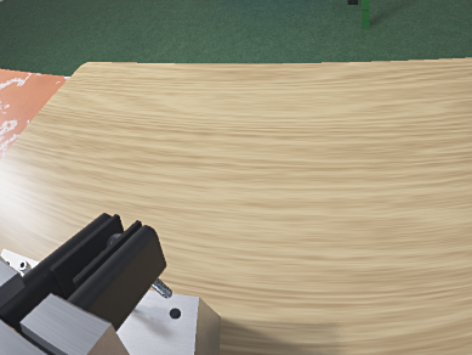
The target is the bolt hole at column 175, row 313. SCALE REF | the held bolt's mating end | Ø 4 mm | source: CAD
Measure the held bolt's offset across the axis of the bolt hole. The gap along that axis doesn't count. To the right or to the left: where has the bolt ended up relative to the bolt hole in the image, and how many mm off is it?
To the right, 11.5 mm
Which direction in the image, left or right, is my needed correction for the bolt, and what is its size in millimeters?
Left, 11.5 mm
